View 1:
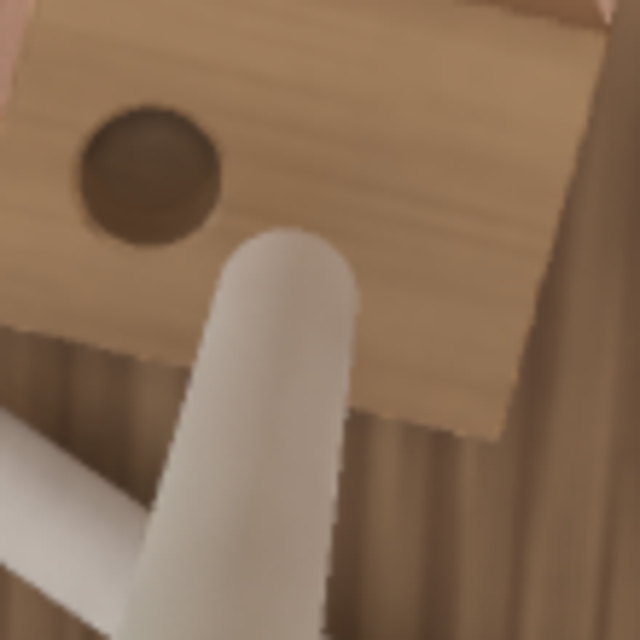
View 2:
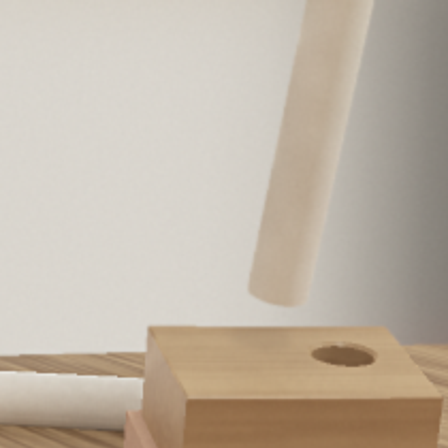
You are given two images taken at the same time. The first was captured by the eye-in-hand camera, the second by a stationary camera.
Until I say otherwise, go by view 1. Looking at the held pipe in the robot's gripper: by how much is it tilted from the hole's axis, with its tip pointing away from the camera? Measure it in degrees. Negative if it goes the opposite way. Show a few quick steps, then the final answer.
Tip at x=287, y=299
50 mm back along its center line: x=253, y=470
If it were straight, that would be at x=304, y=558
The difference has a component of 87.5 px nearer to the camera
At about 15.95 px/mm, that's 87.5 / 15.95 = 5.5 mm
Its back end leans asin(5.5 / 50) = 6° that way, so its tip points further from the camera
So: 6
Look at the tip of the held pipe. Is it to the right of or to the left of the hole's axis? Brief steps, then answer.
Tip at x=287, y=299, hole at x=150, y=180
Gap along the axis ≈ 9.2 mm
Pushed straight in, it lands at x=284, y=261
Its miss has a component of 133.3 px to the right
Scale that way ≈ 13.44 px/mm
Offset = 133.3 / 13.44 = 9.9 mm
So: Right
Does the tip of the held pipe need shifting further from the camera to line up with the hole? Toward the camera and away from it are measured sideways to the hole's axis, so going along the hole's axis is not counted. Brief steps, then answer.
View 1: tip at x=287, y=299, hole at x=150, y=180
View 2: tip at x=277, y=293, hole at x=343, y=353
Let g be the gap along the axis, d the offset away from view 1's camera, and s the offset to the right in view 1
s ≈ 9.9 mm
In view 1 it looks 8.1 mm out along the axis: 0.28 g + 0.96 d - 0.06 s = 8.1
In view 2 it looks 8.6 mm out along the axis: 0.94 g + 0.29 d - 0.18 s = 8.6
Solving: g = 9.1 mm, d = 6.4 mm
So: No
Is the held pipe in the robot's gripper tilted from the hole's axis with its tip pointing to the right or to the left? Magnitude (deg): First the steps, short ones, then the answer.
Tip at x=287, y=299
50 mm back along its center line: x=253, y=470
If it were straight, that would be at x=304, y=558
The difference has a component of 50.4 px to the left
At about 16.69 px/mm, that's 50.4 / 16.69 = 3.0 mm
Its back end leans asin(3.0 / 50) = 3° that way, so its tip points to the right
So: Right, 3°
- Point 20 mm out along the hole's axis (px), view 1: x=146, y=261
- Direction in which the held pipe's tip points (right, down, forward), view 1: [0.02, -0.04, 1.00]
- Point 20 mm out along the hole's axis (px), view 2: x=355, y=238
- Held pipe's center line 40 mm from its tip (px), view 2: x=327, y=60
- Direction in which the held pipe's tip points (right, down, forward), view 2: [-0.20, 0.87, 0.46]
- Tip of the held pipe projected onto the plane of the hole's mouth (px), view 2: x=272, y=345
